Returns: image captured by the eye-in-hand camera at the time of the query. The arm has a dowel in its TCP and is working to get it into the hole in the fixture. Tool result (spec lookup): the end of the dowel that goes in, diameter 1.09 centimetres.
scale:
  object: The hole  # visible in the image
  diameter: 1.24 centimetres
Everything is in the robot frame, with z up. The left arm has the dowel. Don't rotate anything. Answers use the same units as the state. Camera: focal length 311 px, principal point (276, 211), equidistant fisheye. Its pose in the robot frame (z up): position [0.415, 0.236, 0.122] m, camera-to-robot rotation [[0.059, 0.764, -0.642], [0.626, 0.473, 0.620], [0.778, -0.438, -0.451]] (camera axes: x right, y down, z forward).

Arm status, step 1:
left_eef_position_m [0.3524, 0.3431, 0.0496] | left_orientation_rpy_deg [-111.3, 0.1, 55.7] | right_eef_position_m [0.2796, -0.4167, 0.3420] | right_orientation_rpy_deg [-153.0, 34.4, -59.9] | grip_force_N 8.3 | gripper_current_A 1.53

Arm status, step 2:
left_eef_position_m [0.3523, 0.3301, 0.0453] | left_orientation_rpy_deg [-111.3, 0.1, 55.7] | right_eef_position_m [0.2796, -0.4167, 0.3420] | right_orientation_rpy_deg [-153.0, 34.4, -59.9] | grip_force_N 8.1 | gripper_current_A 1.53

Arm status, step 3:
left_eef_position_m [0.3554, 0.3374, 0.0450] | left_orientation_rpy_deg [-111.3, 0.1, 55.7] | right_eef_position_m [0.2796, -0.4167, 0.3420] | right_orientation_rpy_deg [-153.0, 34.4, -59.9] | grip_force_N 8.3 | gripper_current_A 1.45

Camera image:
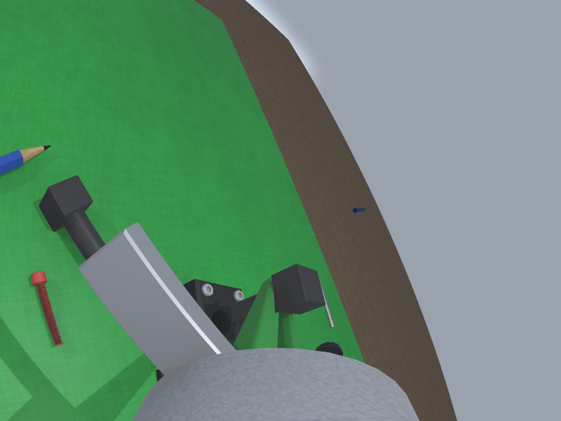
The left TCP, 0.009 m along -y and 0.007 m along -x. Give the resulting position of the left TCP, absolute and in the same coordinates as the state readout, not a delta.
[0.3484, 0.3284, 0.0450]

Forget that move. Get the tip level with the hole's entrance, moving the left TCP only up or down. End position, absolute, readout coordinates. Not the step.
[0.3554, 0.3374, 0.0328]

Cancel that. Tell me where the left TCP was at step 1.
[0.3524, 0.3431, 0.0496]

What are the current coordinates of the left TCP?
[0.3554, 0.3374, 0.0450]
